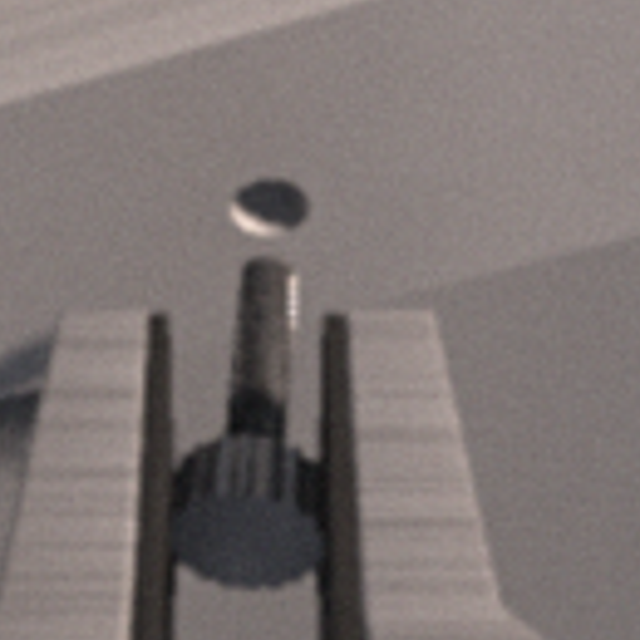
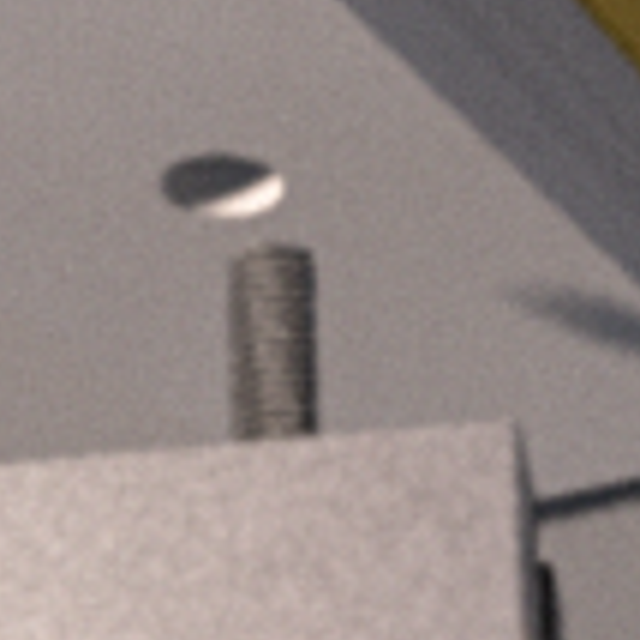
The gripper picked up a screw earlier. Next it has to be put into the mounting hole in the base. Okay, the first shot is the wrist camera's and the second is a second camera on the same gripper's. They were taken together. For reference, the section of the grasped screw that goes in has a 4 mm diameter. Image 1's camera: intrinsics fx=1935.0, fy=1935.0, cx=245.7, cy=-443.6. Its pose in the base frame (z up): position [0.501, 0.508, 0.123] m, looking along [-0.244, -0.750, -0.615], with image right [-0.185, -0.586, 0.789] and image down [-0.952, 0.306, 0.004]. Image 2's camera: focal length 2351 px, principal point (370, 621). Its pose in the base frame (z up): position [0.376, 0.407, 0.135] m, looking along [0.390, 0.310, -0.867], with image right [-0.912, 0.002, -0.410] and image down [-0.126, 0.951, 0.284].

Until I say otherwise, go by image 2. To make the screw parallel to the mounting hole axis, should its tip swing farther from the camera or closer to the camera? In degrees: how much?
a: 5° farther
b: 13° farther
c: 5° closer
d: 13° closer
a
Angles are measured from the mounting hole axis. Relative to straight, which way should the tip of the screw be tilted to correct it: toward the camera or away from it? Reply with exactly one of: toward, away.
away
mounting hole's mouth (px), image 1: (270, 207)
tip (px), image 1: (269, 273)
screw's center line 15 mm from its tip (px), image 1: (252, 472)
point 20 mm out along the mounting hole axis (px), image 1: (274, 468)
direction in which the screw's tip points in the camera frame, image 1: [0.08, -0.49, 0.87]
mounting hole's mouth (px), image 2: (220, 186)
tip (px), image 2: (271, 258)
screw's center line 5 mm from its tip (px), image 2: (274, 367)
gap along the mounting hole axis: 4 mm
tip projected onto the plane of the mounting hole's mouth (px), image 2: (270, 182)
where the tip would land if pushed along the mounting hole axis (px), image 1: (269, 229)
